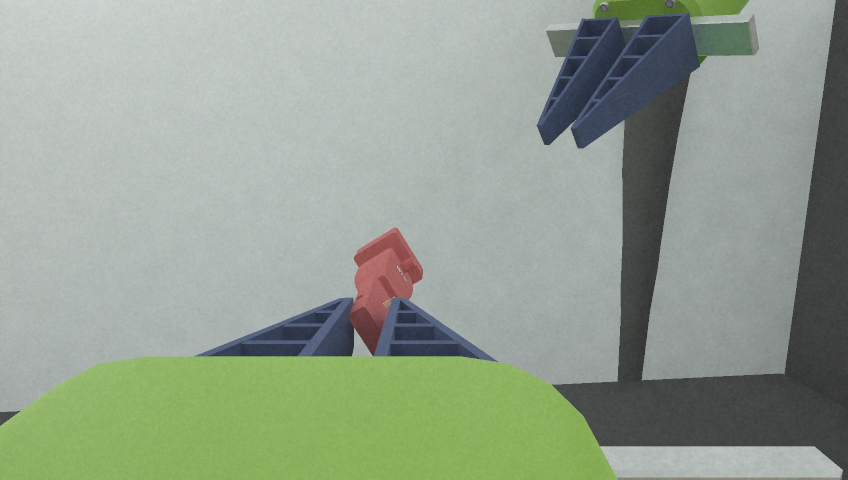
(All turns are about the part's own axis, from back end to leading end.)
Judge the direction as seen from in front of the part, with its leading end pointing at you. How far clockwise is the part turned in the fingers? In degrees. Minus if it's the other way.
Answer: +32
